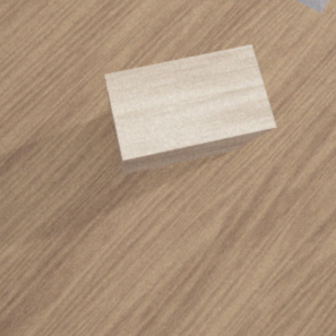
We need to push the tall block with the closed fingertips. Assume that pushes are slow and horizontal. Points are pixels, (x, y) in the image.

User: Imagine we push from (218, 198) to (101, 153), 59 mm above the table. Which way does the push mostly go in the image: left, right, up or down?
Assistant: left

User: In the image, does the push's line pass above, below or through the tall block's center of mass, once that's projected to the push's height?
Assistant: Below it

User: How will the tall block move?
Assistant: It slides, and turns clockwise by about 15° (seen from above).
